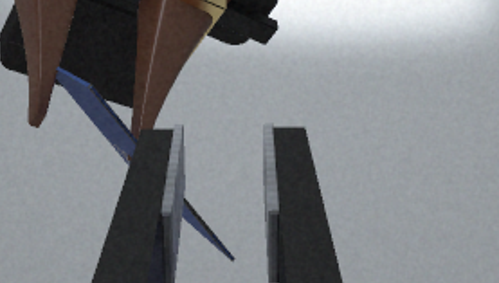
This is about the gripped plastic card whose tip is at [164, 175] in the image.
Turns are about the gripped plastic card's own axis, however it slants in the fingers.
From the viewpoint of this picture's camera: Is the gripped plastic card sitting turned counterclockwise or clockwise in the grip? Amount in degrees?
28° clockwise
